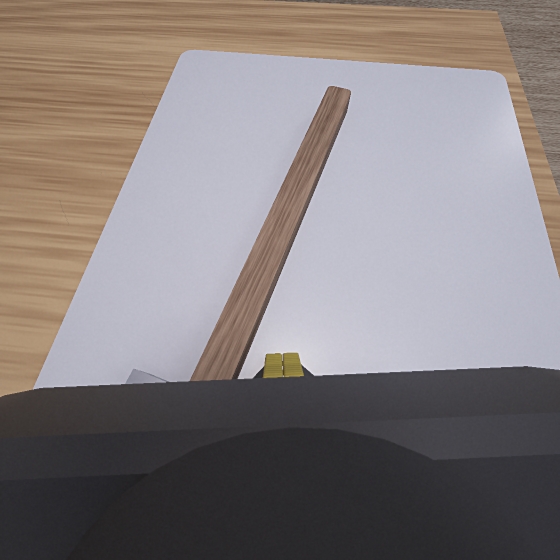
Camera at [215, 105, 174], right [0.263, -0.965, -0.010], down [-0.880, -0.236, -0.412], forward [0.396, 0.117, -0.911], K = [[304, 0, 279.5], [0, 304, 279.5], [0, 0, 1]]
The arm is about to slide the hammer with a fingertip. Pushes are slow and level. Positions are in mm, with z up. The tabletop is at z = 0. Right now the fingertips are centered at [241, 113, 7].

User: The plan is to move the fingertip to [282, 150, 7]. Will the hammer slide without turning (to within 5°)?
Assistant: No.

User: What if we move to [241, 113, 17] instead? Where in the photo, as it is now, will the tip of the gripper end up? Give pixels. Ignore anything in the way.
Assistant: [282, 359]

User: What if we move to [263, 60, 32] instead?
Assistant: [403, 338]

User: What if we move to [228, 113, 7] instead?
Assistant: [275, 387]

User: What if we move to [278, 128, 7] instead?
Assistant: [274, 293]
